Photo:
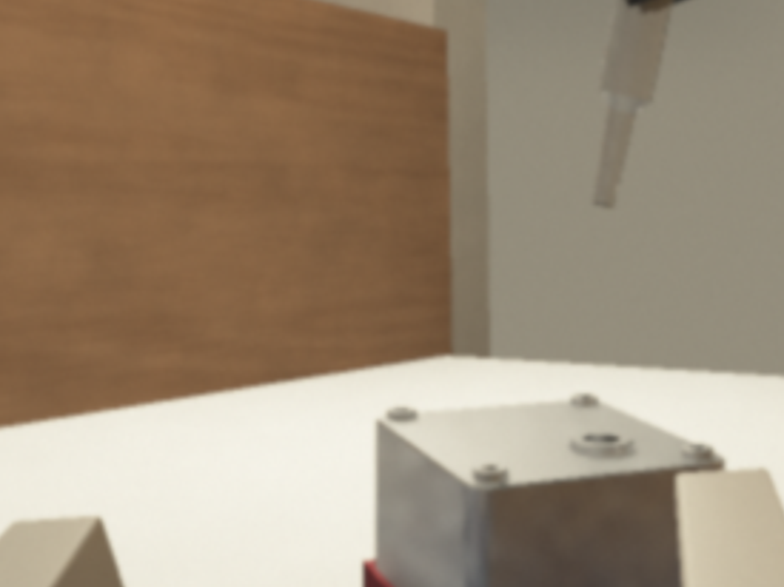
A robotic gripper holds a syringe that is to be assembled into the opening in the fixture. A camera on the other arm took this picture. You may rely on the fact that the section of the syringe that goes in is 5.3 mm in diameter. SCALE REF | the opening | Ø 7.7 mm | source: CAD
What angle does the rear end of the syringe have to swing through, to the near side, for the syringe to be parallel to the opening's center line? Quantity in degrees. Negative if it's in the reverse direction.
-3.7
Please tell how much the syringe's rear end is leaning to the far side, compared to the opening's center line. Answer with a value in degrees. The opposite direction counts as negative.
-3.7
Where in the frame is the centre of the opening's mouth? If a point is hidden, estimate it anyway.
(601, 438)
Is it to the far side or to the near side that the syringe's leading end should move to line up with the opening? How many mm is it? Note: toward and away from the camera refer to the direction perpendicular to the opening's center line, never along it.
Hard to tell from this view: probably between 5.0 mm to the near side and 5.0 mm to the far side. I'd look again from closer, or from another side.
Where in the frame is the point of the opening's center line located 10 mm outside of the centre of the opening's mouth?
(603, 389)
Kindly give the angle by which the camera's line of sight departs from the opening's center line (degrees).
76.1
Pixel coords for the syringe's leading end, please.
(602, 205)
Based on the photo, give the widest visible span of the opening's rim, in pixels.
38
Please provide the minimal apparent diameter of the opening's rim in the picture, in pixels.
9
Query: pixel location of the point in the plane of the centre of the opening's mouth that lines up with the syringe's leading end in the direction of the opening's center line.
(595, 441)
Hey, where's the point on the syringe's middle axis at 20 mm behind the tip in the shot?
(623, 100)
